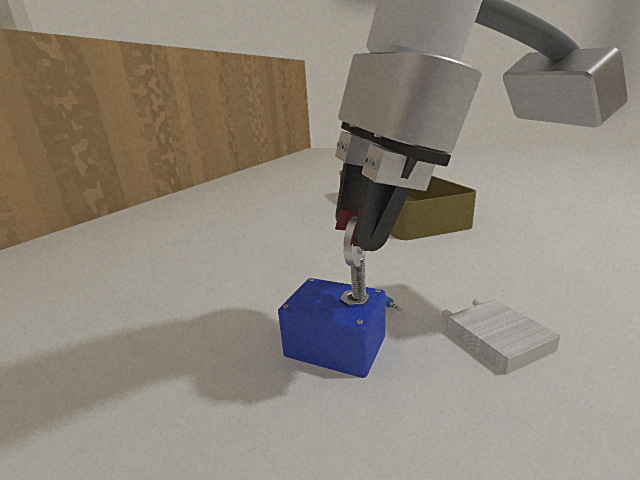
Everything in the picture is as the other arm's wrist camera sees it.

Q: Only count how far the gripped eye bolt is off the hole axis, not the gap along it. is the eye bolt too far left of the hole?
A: no

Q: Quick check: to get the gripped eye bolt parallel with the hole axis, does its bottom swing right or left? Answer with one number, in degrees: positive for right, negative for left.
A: -1.0

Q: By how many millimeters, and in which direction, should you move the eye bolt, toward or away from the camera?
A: 5 mm away from the camera

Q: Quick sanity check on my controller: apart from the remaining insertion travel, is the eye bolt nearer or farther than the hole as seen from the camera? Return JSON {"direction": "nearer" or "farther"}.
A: {"direction": "nearer"}

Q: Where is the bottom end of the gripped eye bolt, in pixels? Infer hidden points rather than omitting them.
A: (359, 295)

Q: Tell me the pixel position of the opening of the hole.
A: (354, 296)

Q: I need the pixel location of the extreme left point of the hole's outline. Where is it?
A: (347, 296)

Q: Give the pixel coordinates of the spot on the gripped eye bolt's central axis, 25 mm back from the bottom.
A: (357, 263)

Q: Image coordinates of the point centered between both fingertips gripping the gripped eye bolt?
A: (356, 238)

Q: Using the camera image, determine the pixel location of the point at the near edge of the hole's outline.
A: (354, 300)

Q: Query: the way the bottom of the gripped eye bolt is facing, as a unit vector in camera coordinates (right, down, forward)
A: [0.08, 0.91, 0.41]

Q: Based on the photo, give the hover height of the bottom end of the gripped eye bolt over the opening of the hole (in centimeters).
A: 0.4

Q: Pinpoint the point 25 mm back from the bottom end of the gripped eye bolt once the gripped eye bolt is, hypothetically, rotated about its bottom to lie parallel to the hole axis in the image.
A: (358, 263)

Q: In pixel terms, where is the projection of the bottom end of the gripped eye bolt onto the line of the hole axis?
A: (354, 291)

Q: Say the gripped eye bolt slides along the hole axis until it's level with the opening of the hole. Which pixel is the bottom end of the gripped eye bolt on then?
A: (359, 300)

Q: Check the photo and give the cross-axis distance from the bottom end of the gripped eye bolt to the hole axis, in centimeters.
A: 0.6
